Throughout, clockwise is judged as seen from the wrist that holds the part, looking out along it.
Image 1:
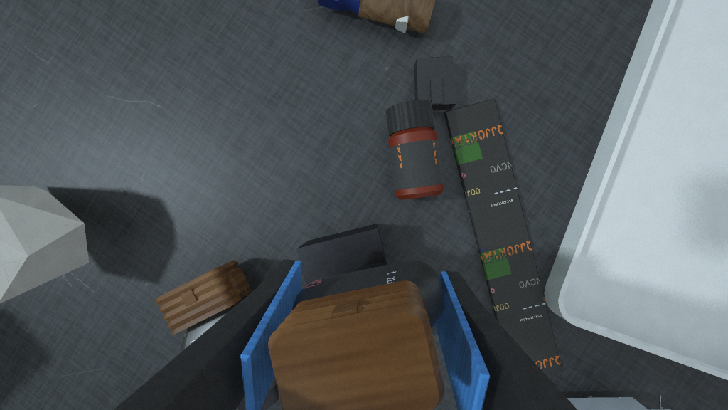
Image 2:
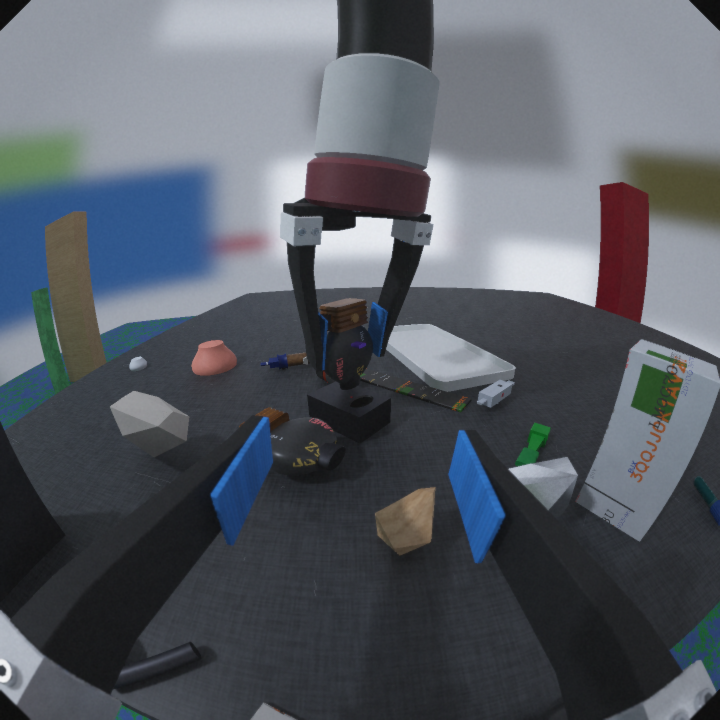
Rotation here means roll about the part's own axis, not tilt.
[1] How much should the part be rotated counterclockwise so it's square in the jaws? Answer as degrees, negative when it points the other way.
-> -17
